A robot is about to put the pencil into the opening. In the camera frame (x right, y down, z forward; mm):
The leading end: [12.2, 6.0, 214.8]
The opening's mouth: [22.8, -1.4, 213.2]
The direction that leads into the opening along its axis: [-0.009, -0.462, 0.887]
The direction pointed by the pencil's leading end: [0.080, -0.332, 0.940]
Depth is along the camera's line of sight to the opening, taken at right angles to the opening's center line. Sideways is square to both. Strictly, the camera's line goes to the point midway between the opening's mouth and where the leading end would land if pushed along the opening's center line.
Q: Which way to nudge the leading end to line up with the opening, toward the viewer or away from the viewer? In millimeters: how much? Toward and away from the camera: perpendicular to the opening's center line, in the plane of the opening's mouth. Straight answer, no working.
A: toward, 5.2 mm
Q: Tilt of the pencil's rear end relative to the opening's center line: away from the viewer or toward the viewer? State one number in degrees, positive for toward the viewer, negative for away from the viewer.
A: 9
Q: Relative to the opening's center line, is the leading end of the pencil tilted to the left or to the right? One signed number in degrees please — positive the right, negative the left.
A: 4
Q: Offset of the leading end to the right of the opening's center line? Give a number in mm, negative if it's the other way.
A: -11.8
